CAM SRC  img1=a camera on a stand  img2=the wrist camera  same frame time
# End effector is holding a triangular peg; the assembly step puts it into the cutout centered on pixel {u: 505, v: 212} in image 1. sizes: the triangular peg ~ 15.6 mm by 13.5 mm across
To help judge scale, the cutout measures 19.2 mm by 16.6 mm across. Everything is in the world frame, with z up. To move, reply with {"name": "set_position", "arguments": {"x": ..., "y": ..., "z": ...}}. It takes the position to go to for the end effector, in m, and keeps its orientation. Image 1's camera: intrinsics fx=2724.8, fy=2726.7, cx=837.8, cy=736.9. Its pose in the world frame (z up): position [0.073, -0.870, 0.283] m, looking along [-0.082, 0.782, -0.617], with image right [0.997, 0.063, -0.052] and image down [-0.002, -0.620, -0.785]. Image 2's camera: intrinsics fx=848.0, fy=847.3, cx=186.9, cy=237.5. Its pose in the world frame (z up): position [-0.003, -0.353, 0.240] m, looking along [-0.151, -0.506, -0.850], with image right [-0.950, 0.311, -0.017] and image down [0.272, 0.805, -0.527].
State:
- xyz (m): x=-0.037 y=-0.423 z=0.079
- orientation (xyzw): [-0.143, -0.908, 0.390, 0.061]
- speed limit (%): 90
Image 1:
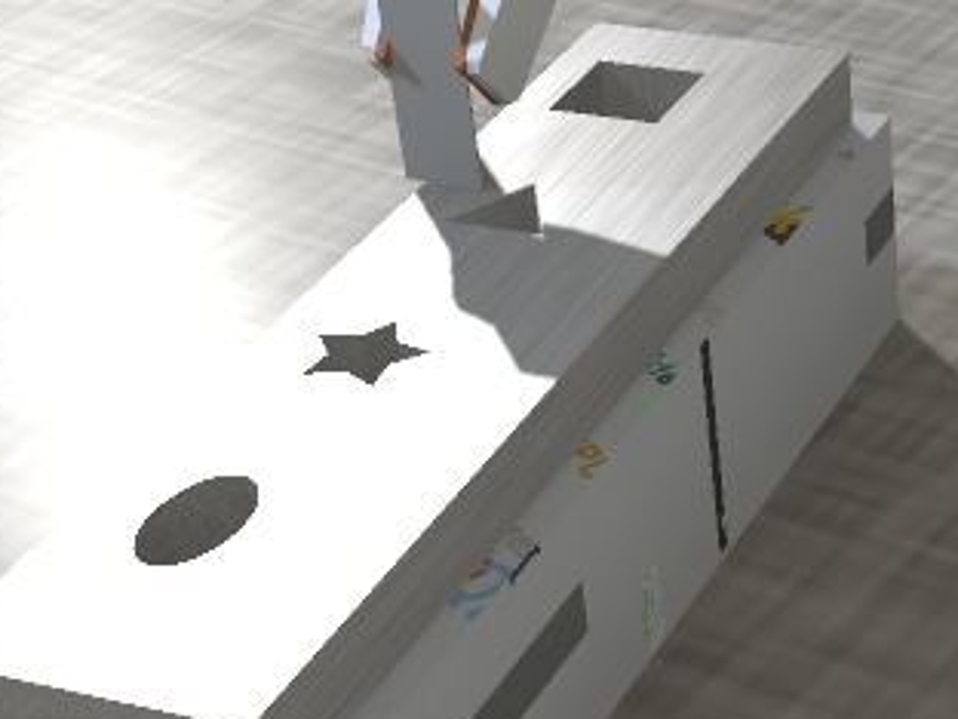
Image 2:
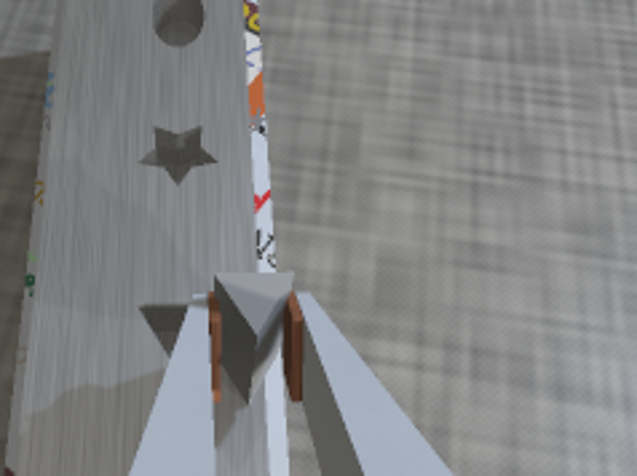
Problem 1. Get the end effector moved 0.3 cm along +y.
{"name": "set_position", "arguments": {"x": -0.037, "y": -0.420, "z": 0.079}}
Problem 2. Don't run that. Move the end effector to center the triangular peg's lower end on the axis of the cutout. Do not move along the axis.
{"name": "set_position", "arguments": {"x": -0.025, "y": -0.438, "z": 0.079}}
